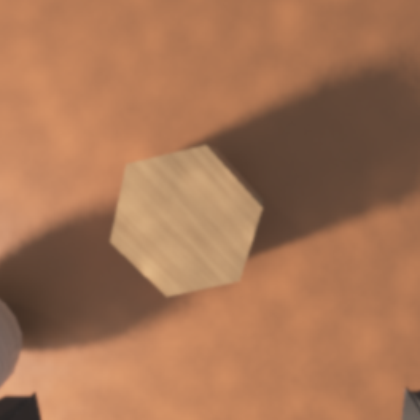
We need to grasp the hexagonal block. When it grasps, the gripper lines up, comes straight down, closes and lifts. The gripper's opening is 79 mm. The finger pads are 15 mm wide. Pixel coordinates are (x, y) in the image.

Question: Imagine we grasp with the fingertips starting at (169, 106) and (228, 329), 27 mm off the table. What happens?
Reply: It's held firmly, and lifts cleanly.
